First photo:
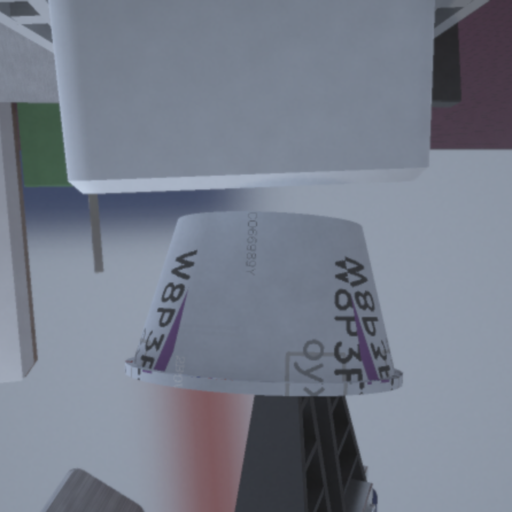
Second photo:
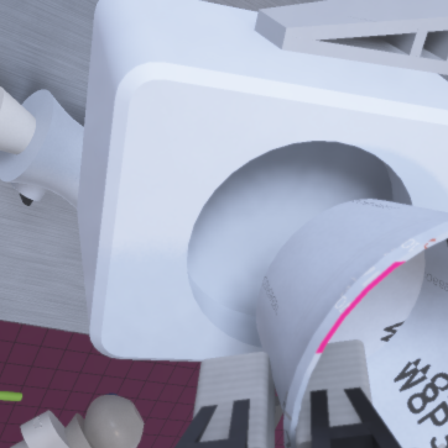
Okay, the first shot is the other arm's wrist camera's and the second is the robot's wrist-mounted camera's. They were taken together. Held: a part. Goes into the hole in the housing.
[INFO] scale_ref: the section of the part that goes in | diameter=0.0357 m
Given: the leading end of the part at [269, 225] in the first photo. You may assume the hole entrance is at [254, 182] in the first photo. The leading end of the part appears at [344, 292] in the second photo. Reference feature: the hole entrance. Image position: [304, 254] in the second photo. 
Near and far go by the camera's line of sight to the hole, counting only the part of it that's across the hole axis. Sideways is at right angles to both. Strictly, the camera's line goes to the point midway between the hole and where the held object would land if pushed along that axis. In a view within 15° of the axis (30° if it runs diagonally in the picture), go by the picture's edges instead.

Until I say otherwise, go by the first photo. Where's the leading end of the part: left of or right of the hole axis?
right
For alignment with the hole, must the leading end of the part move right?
no
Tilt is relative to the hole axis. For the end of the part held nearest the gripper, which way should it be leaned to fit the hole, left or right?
right
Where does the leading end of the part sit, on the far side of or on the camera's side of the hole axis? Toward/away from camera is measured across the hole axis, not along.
camera's side
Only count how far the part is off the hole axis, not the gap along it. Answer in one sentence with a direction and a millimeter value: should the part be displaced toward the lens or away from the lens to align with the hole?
It should be displaced 6.0 mm away from the lens.
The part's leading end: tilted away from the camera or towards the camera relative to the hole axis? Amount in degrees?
away, 12°
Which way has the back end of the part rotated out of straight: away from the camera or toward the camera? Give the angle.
Toward the camera, 12°
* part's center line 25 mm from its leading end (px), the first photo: [264, 352]
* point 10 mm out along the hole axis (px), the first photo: [256, 231]
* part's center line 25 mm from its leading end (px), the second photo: [427, 366]
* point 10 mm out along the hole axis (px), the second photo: [320, 283]
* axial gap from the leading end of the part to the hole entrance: 8.2 mm
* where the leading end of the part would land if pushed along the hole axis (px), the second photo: [331, 269]
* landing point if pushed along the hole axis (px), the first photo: [268, 182]
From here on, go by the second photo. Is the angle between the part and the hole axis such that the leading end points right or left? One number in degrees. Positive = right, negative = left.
-12
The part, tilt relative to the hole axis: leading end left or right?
left
